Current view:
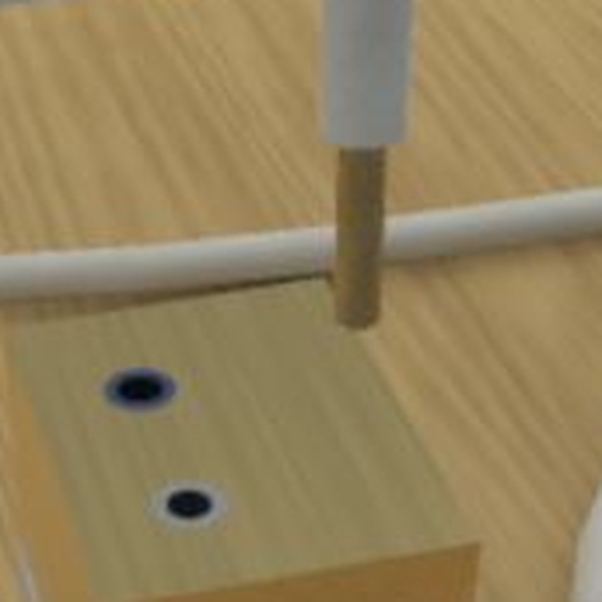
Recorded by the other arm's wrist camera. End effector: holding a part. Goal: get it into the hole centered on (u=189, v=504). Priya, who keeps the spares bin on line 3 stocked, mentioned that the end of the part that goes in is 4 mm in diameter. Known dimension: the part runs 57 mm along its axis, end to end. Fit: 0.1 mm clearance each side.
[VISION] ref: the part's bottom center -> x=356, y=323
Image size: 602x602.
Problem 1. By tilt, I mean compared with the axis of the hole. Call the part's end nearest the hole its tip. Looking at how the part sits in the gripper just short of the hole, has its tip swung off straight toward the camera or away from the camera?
Its tip has swung 3° toward the camera.
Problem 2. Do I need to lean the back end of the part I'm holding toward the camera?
Yes.
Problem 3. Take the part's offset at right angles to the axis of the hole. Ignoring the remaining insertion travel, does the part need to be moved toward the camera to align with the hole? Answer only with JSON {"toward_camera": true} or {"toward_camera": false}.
{"toward_camera": true}
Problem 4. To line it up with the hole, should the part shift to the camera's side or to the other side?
the camera's side
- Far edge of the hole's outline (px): x=190, y=490
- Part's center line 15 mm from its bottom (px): x=361, y=164
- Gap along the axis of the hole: 17.6 mm
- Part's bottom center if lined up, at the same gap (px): x=188, y=346
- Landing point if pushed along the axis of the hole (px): x=346, y=483
